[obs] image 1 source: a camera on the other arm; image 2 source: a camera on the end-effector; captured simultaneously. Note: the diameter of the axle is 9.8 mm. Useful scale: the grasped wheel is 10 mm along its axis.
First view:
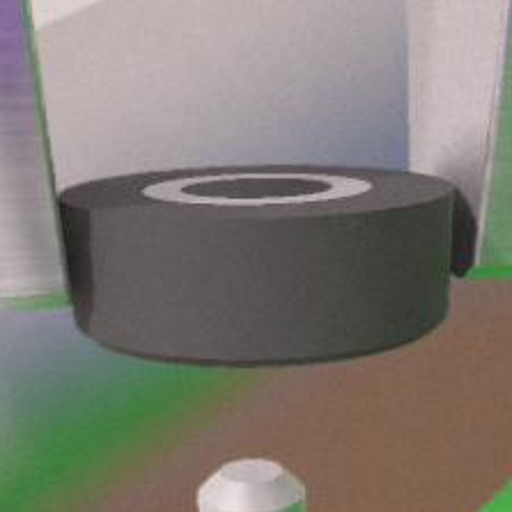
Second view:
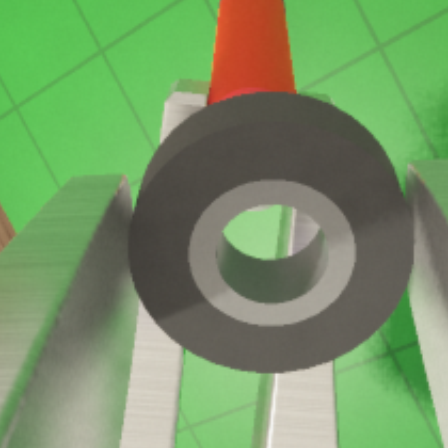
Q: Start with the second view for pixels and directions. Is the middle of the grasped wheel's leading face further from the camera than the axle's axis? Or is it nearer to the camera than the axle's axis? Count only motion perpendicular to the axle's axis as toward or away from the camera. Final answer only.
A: nearer

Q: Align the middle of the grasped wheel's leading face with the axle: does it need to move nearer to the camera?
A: no

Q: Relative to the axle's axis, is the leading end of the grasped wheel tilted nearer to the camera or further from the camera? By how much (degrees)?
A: 0.1 degrees nearer
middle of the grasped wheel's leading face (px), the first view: (262, 317)
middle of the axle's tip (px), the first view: (250, 470)
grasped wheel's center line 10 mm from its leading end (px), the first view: (257, 190)
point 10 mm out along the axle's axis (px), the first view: (245, 360)
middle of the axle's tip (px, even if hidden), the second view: (253, 184)
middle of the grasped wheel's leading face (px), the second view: (270, 214)
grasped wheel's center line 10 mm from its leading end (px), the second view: (272, 254)
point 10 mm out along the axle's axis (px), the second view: (254, 218)
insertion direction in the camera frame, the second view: [-0.06, -0.43, 0.90]
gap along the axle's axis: 13.0 mm
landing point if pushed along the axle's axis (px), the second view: (268, 170)
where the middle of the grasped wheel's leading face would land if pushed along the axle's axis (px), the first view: (268, 461)
